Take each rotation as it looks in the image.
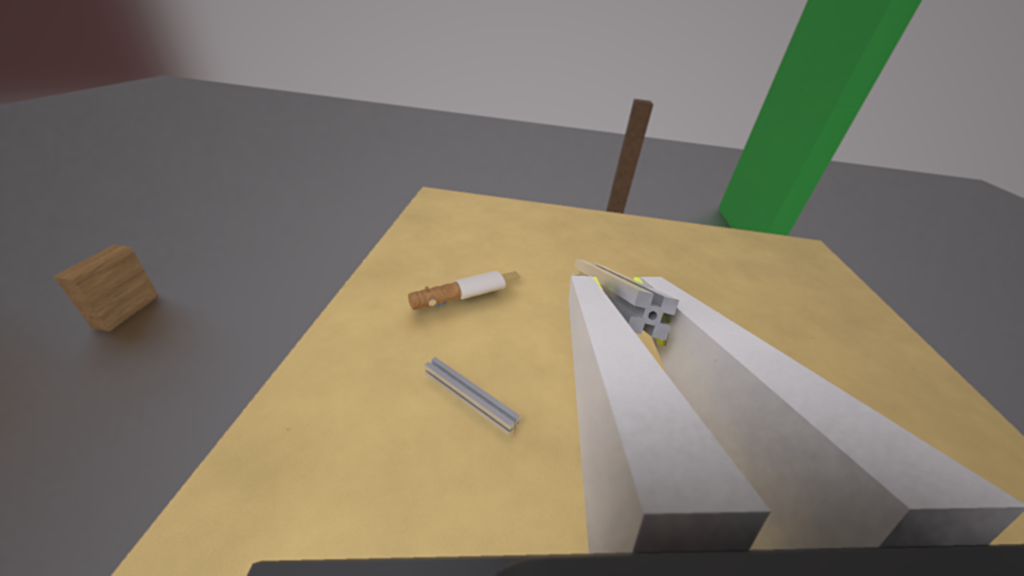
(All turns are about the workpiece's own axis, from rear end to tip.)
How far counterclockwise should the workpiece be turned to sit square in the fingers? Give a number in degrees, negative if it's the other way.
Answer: 13
